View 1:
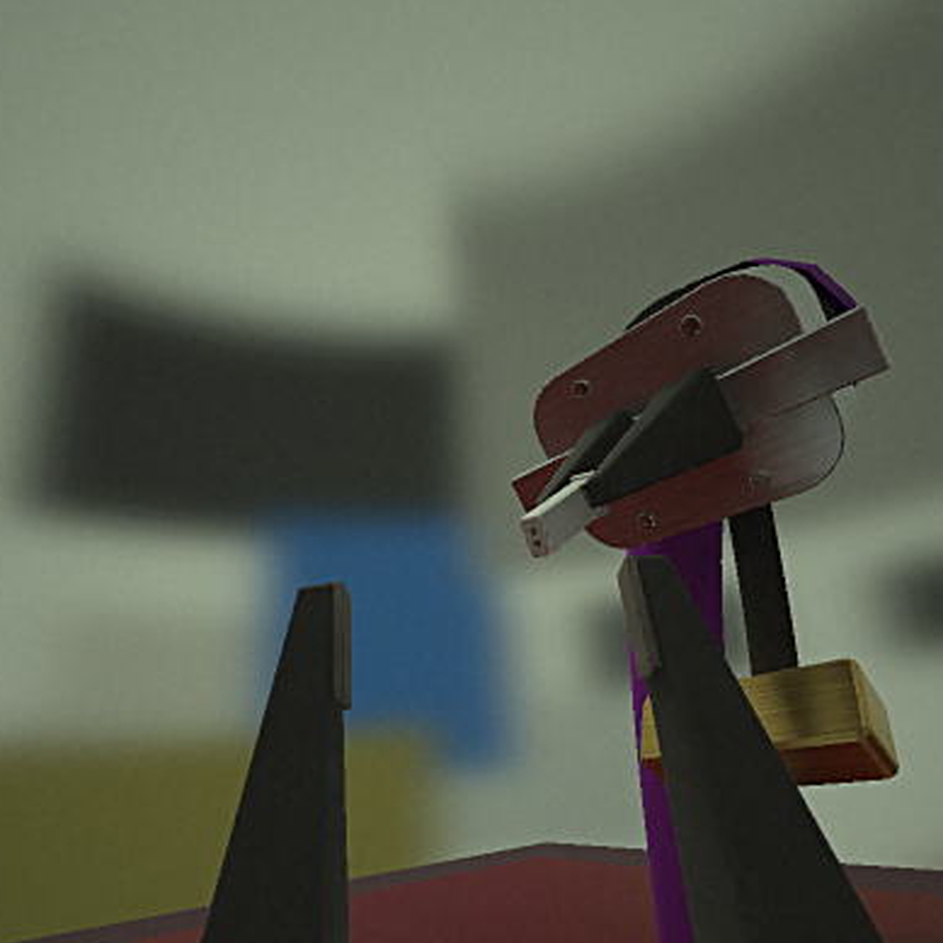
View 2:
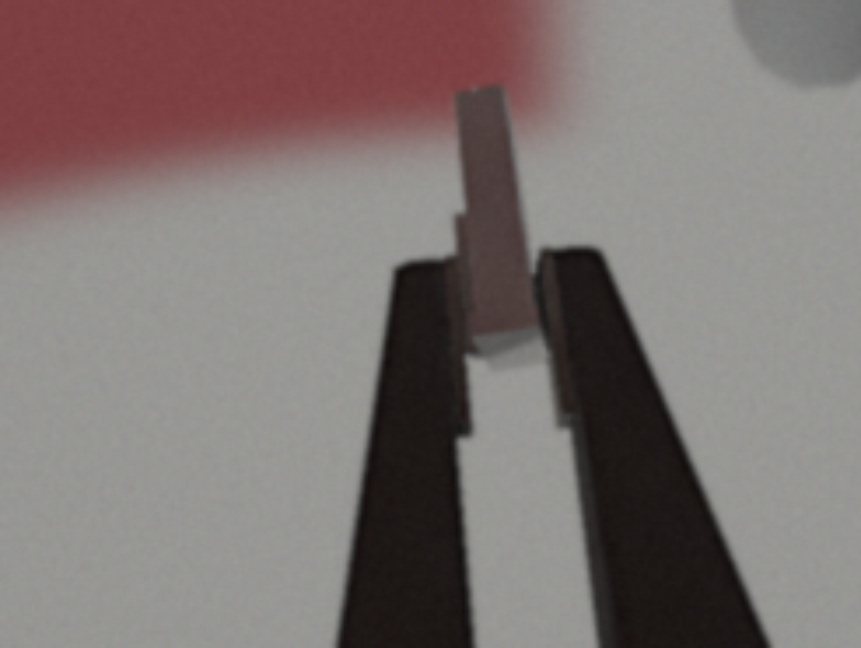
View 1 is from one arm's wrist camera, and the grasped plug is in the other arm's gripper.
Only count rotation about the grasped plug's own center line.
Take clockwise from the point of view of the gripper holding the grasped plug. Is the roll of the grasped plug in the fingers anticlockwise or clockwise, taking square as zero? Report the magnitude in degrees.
Anticlockwise, 10°

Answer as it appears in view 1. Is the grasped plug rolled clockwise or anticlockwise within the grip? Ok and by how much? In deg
Clockwise, 10°

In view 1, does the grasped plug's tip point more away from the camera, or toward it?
Toward
